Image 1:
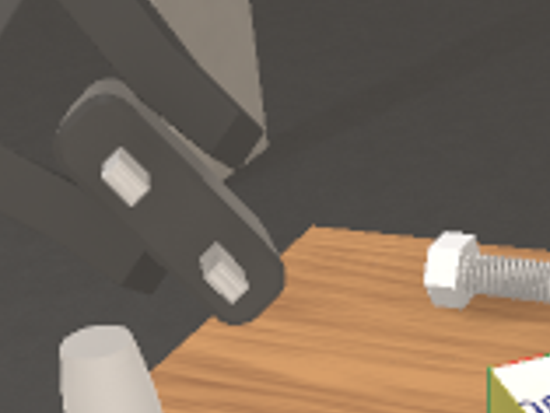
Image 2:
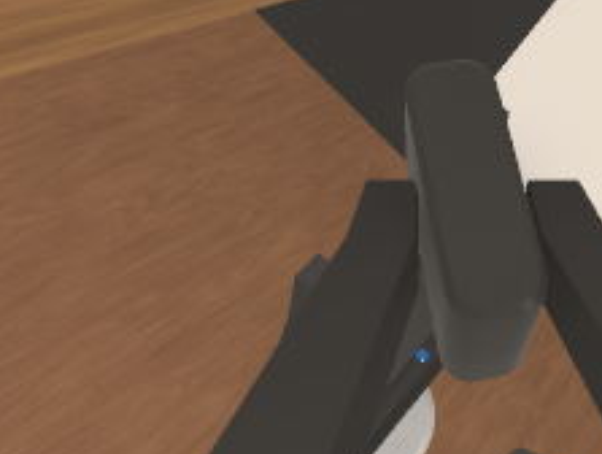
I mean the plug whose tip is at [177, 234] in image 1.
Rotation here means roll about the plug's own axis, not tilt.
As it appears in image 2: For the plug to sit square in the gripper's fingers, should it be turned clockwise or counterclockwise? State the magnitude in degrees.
Clockwise, 10 degrees
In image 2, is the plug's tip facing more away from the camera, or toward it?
Away
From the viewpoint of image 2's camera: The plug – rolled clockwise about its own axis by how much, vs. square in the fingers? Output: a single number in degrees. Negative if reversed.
-10
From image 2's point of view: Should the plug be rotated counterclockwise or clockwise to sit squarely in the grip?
Clockwise
